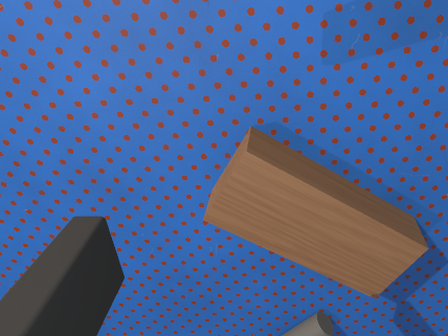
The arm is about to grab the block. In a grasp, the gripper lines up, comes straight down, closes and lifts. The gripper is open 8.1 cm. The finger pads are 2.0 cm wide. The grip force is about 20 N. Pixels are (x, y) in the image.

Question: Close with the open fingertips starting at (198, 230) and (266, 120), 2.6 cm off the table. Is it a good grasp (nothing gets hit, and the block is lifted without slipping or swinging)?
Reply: Yes
